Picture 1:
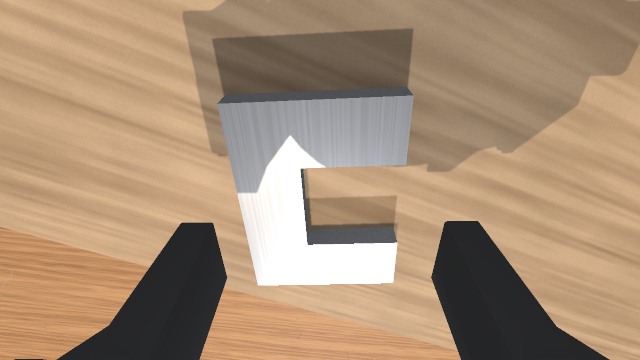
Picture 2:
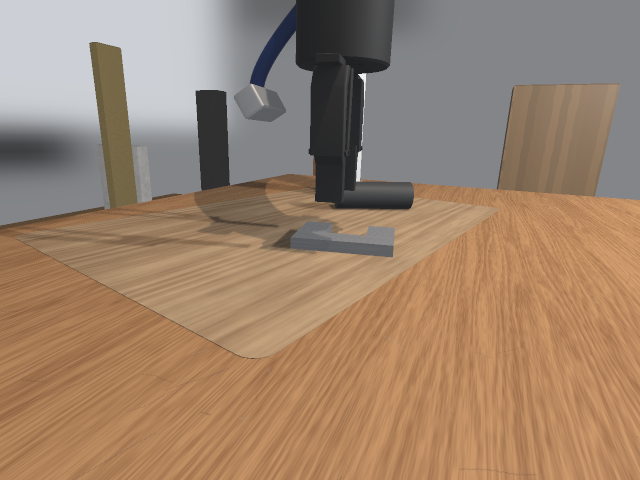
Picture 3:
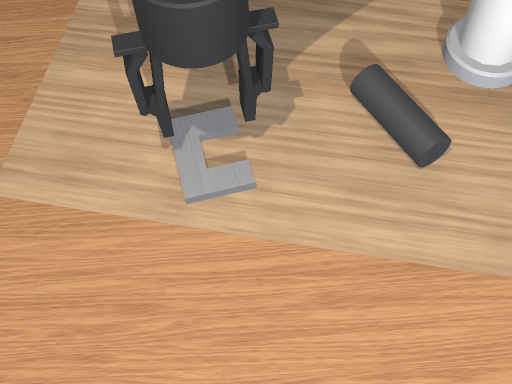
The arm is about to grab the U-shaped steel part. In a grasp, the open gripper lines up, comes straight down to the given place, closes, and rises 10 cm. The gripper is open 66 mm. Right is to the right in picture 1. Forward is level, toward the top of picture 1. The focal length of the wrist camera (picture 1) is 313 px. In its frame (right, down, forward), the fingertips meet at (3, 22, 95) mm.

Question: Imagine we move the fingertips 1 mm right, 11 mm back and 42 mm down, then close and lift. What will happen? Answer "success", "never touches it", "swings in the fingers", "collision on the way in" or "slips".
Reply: collision on the way in
